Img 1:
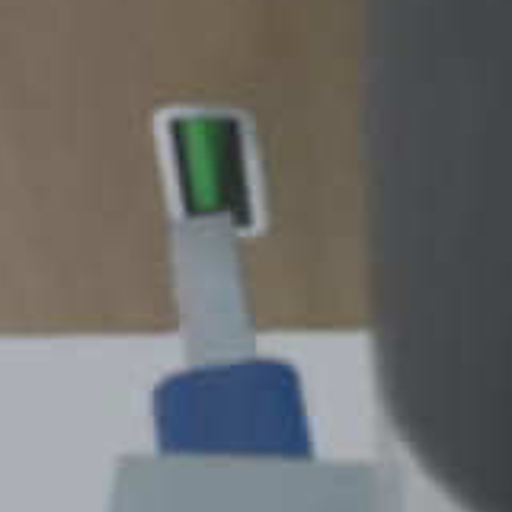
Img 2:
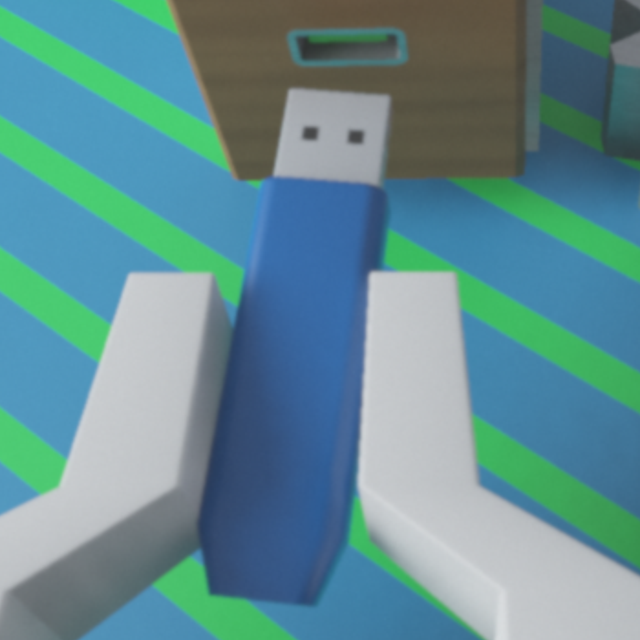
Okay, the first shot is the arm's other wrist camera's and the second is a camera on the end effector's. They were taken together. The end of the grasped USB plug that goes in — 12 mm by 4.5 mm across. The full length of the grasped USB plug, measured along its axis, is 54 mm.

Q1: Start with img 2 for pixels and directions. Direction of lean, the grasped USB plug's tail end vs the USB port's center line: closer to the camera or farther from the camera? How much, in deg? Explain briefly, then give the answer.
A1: If it were straight, the grasped USB plug would be seen about 53° from end-on
It's seen about 65° from end-on
Its tail end leans 65 - 53 = 12° farther from the camera, so its tip points closer to the camera
Answer: farther, 12°
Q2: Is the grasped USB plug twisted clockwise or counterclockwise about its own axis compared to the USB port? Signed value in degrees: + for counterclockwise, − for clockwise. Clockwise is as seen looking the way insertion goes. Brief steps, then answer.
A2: Across its tip, its midline runs from [292, 95] to [392, 103]
Matched to the USB port, that would run from [292, 96] to [392, 102]
So it's rolled about 2° clockwise
Answer: -2
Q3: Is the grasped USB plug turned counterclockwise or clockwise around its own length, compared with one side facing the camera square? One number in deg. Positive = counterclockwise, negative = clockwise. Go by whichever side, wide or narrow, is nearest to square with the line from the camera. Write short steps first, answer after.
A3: Across its tip, its midline runs from [292, 95] to [392, 103]
Square to the camera, that would run from [292, 91] to [392, 106]
So it's rolled about 10° counterclockwise
Answer: 10
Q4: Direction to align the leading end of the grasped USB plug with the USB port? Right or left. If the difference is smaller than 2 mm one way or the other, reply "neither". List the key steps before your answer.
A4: Tip at [342, 99], USB port at [348, 47]
Gap along the axis ≈ 8.0 mm
Pushed straight in, it lands at [347, 47]
Its miss has a component of 0.7 px left
Scale that way ≈ 8.12 px/mm
Offset = 0.7 / 8.12 = 0.1 mm
Answer: neither
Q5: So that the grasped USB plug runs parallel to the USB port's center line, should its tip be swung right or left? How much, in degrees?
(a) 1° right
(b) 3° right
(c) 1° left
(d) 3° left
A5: d
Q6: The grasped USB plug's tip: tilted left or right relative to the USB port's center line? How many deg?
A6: right, 3°
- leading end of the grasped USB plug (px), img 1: [204, 263]
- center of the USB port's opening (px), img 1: [211, 174]
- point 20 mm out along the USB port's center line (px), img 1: [190, 409]
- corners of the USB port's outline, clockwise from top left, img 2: [294, 35], [396, 33], [400, 59], [301, 60]
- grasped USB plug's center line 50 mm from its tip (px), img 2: [270, 560]
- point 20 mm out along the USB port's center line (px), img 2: [334, 184]
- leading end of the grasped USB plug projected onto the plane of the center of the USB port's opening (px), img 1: [212, 175]
